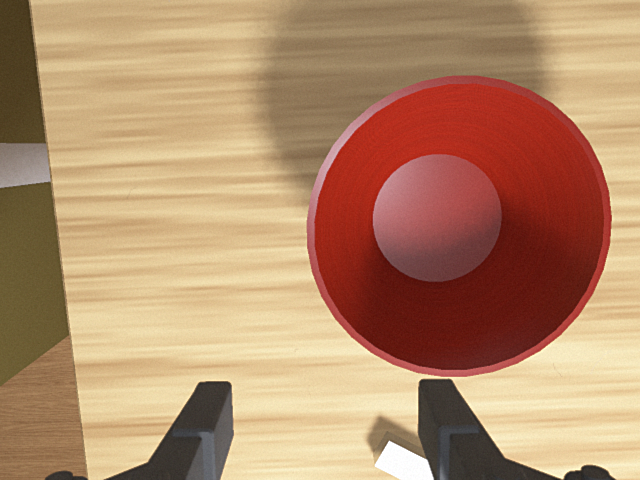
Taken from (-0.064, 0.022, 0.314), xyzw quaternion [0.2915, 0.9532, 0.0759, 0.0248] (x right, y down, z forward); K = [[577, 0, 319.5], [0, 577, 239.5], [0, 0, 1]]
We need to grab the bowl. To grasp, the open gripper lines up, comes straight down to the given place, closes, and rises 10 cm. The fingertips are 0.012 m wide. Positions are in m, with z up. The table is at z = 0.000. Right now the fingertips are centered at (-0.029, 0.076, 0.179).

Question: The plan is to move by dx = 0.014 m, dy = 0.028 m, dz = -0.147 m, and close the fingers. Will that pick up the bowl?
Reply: No
